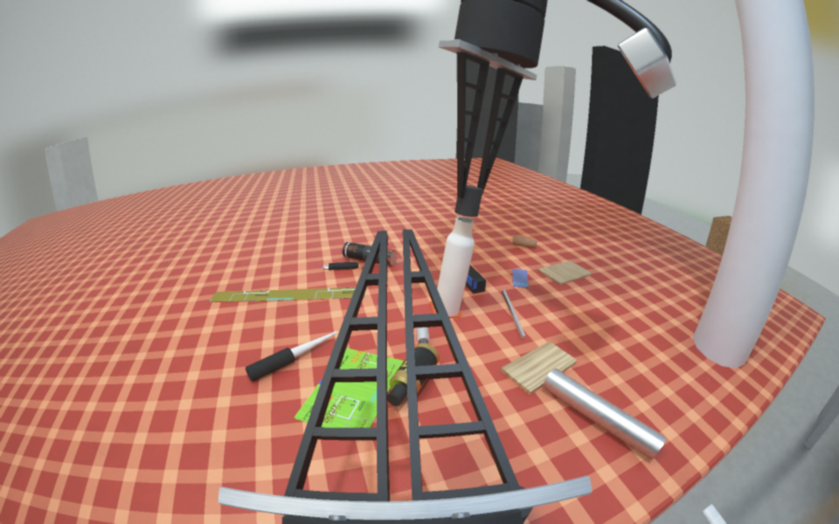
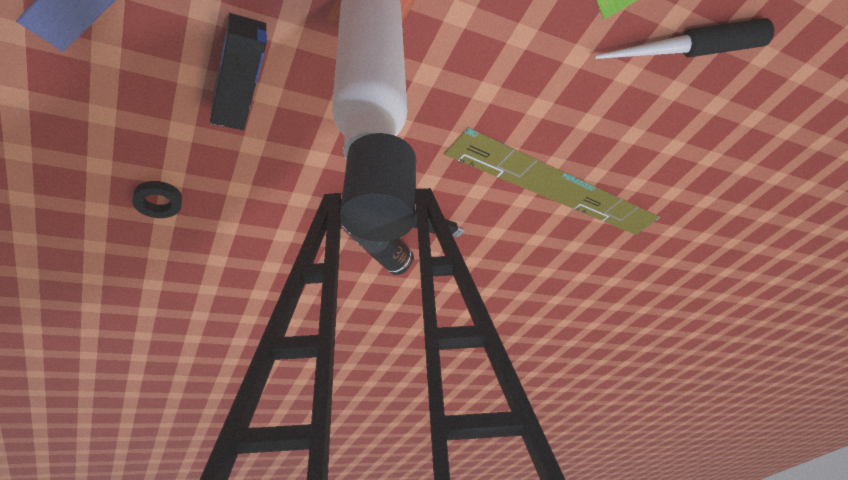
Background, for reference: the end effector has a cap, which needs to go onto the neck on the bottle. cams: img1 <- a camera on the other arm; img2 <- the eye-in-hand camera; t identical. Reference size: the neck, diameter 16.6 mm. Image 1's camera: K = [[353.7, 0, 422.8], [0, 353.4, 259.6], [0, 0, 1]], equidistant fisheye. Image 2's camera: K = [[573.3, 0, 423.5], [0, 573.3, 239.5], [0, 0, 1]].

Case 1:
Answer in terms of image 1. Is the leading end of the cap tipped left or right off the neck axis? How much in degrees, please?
Right, 1°
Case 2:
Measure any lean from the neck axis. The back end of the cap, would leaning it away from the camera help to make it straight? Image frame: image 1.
No
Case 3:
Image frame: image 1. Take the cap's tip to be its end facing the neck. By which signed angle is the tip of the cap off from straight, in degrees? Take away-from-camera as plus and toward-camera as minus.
-5°
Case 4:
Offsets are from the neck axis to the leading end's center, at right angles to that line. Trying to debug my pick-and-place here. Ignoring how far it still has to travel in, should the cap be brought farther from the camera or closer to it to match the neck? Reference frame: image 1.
Farther
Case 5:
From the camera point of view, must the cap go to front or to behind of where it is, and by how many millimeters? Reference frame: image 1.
To behind, 5.2 mm
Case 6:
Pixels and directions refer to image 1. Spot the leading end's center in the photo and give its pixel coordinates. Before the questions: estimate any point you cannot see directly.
(466, 214)
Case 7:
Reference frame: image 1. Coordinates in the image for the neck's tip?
(465, 219)
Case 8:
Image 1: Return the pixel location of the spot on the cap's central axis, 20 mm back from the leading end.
(470, 191)
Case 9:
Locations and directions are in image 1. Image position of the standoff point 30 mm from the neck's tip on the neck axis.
(471, 187)
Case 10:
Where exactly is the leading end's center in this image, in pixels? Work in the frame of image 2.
(381, 158)
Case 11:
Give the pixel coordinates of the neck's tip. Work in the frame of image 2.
(369, 153)
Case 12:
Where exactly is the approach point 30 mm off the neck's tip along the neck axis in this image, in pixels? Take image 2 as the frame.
(368, 221)
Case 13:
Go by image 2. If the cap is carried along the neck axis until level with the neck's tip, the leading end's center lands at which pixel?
(381, 144)
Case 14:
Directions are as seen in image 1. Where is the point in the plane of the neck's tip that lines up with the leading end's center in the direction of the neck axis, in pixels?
(464, 221)
